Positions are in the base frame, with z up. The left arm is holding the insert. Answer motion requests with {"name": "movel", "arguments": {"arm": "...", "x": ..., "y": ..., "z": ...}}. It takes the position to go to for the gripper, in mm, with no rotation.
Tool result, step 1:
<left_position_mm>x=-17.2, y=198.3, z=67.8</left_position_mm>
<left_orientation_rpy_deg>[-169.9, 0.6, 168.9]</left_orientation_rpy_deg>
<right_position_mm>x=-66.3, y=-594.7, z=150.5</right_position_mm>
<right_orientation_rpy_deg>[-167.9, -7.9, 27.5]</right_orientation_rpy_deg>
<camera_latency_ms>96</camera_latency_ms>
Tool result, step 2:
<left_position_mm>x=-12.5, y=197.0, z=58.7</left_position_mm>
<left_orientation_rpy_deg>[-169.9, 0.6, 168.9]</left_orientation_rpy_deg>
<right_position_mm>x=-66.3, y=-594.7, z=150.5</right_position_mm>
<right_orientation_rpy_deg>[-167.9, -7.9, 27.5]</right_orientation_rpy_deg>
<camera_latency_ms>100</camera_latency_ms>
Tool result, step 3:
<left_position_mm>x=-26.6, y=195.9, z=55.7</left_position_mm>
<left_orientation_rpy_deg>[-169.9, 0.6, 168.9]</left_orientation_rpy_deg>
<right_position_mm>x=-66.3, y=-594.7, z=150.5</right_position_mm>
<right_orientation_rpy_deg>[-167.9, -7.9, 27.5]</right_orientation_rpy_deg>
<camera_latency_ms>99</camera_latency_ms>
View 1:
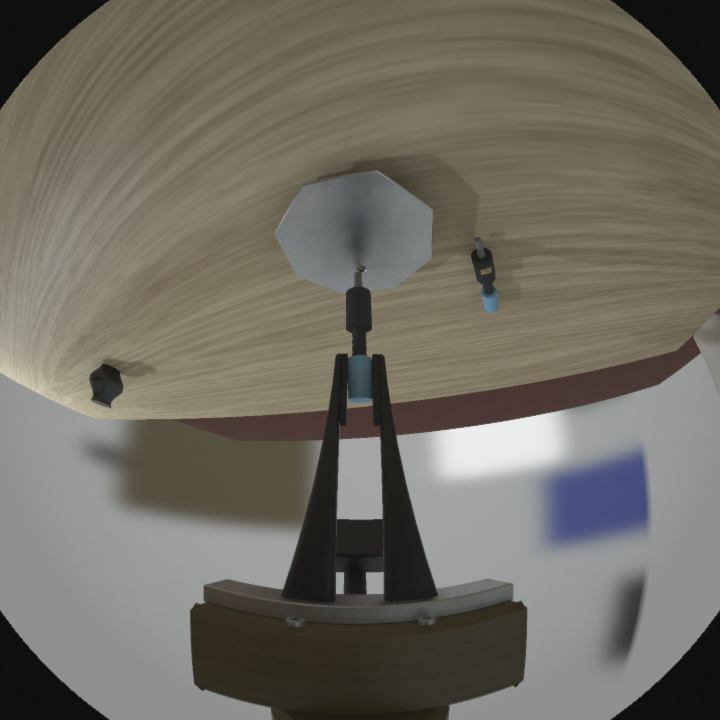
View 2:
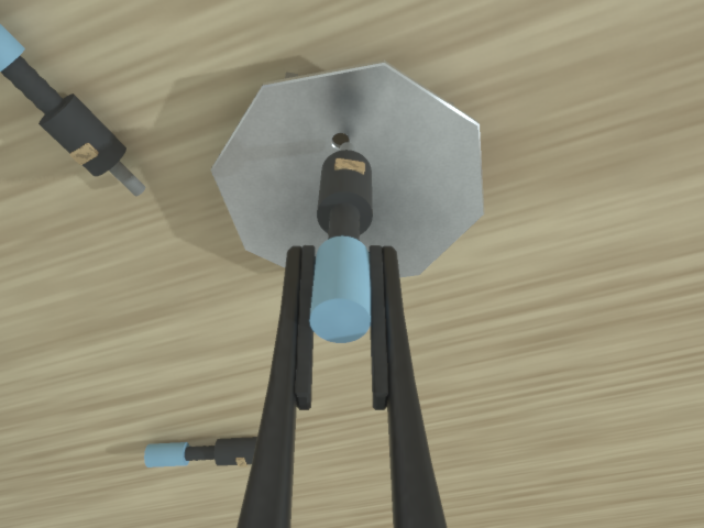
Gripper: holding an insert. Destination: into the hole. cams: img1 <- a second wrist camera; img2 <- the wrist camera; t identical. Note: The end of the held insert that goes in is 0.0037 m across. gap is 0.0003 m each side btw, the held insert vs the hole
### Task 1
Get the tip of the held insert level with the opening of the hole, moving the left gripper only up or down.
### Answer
{"name": "movel", "arguments": {"arm": "left", "x": -26.6, "y": 195.9, "z": 52.3}}

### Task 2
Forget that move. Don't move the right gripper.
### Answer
{"name": "movel", "arguments": {"arm": "right", "x": -66.3, "y": -594.7, "z": 150.5}}
